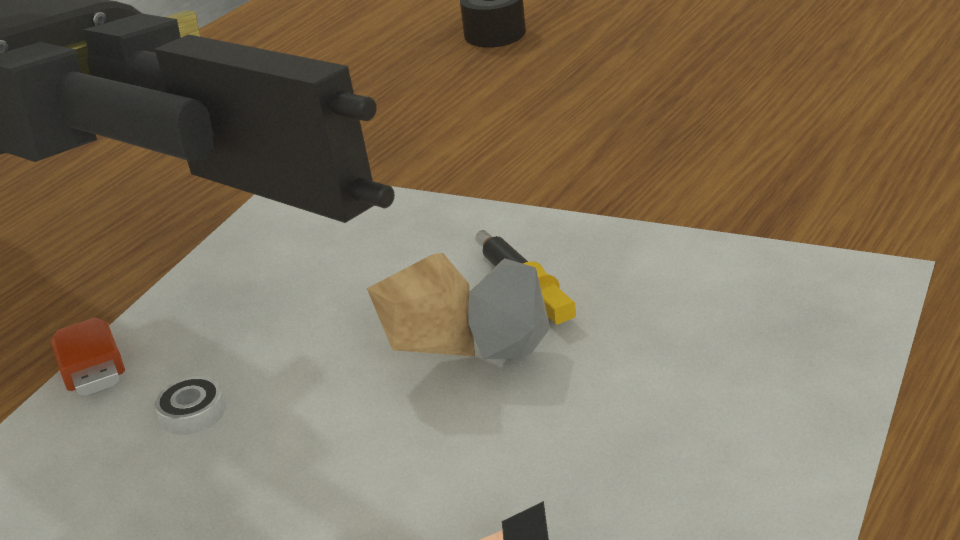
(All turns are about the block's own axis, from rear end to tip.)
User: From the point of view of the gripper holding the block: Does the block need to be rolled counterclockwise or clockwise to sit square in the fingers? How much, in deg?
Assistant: counterclockwise, 5 degrees
